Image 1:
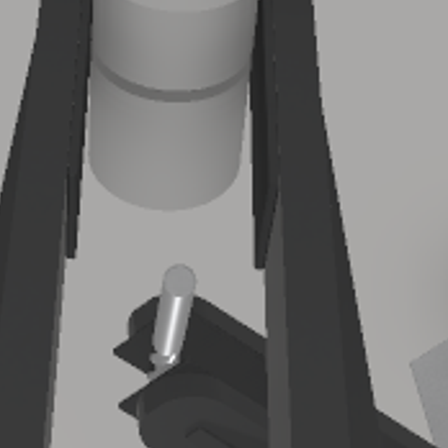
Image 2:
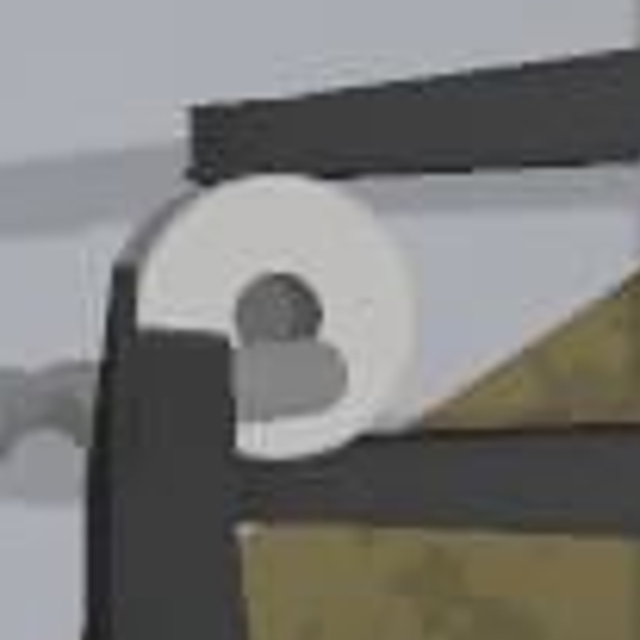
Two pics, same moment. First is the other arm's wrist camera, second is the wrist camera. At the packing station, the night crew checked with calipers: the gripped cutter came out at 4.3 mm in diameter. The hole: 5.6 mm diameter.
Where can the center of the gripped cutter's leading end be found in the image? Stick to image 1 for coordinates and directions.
(180, 279)

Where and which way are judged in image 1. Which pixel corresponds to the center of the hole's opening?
(164, 158)

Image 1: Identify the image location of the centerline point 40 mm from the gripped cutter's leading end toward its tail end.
(163, 363)

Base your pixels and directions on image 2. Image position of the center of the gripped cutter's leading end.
(314, 376)

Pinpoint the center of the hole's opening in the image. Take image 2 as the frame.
(277, 316)

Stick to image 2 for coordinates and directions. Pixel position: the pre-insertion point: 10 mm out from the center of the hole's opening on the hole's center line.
(295, 318)

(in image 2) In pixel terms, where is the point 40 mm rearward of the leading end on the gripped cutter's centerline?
(61, 406)

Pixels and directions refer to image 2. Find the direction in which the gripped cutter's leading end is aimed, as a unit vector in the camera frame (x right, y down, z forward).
[0.42, 0.02, 0.91]

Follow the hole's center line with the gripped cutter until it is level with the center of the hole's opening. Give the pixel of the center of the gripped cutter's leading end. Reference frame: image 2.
(274, 366)

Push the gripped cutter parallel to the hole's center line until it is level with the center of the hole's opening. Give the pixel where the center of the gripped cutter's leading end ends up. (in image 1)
(190, 157)

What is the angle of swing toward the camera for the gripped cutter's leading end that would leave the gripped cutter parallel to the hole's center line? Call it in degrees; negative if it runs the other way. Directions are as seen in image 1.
-24

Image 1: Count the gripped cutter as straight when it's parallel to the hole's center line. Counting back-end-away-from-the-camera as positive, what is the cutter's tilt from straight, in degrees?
24 degrees

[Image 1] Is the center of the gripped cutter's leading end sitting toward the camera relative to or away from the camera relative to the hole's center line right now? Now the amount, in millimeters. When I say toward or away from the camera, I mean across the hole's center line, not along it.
away, 0.5 mm

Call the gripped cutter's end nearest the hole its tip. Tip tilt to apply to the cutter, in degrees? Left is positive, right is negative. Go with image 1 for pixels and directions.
+2°

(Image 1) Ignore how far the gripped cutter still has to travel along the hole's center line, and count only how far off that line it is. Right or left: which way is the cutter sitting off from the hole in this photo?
right

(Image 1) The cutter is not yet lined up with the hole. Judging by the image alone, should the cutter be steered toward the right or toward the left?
Toward the left

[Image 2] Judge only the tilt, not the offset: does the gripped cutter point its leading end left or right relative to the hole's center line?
right

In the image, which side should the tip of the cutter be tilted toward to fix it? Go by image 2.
Left
